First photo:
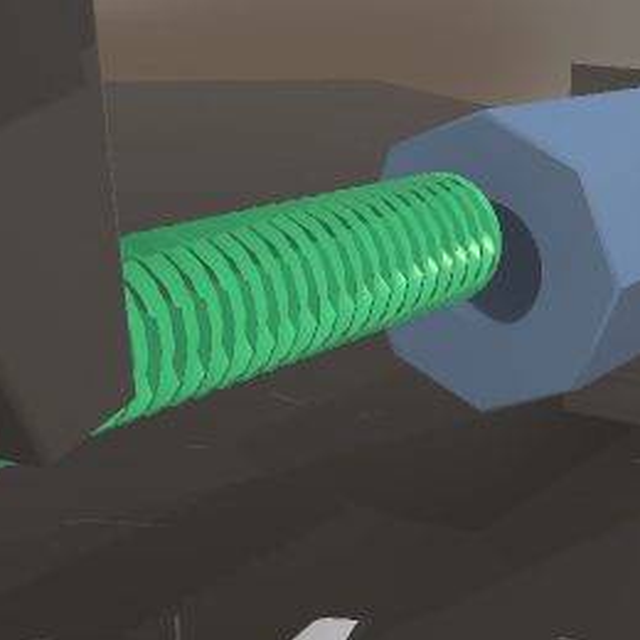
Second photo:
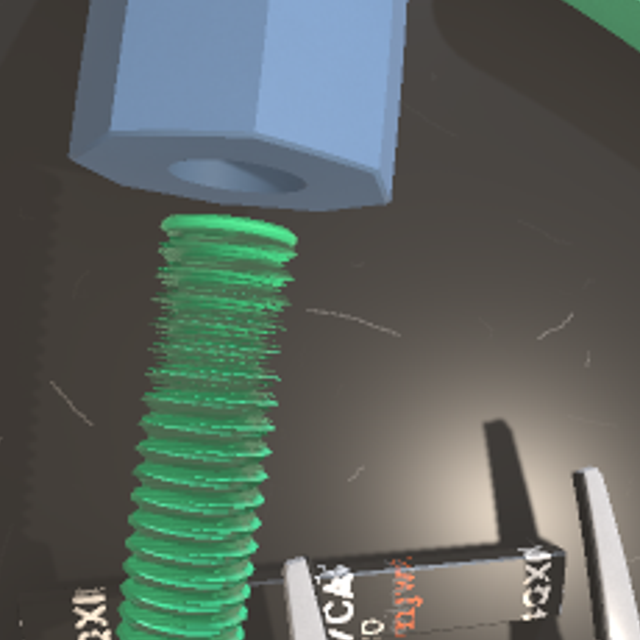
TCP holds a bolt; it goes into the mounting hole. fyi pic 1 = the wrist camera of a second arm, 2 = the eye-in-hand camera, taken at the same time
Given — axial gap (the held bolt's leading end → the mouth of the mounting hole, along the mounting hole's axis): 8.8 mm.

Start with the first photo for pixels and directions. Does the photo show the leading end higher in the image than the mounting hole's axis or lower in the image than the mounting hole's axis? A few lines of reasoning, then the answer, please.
Leading end at (449, 235), mounting hole at (484, 264)
Gap along the axis ≈ 8.8 mm
Pushed straight in, it lands at (480, 226)
Its miss has a component of 37.7 px up in the image
Scale that way ≈ 6.35 px/mm
Offset = 37.7 / 6.35 = 5.9 mm
So: Higher
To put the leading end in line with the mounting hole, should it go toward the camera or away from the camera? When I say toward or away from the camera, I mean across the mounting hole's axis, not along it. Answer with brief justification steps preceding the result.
The first photo: leading end at (449, 235), mounting hole at (484, 264)
The second photo: leading end at (229, 226), mounting hole at (237, 177)
Let g be the gap along the axis, d the offset away from the first photo's camera, and s the offset downward in the first photo
s ≈ -5.9 mm
In the first photo it looks 3.6 mm out along the axis: 0.57 g + 0.82 d + 0.02 s = 3.6
In the second photo it looks 7.3 mm out along the axis: 0.98 g + 0.06 d + 0.21 s = 7.3
Solving: g = 8.8 mm, d = -1.6 mm
So: Away
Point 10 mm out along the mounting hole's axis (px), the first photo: (449, 276)
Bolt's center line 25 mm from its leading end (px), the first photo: (344, 265)
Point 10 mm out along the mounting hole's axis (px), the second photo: (230, 240)
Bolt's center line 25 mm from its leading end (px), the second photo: (209, 397)
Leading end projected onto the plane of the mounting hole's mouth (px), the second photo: (236, 168)
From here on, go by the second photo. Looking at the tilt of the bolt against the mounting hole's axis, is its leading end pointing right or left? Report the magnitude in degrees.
0°
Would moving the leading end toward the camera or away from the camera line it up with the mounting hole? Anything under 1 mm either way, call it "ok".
Away
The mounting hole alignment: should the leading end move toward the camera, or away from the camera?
Away
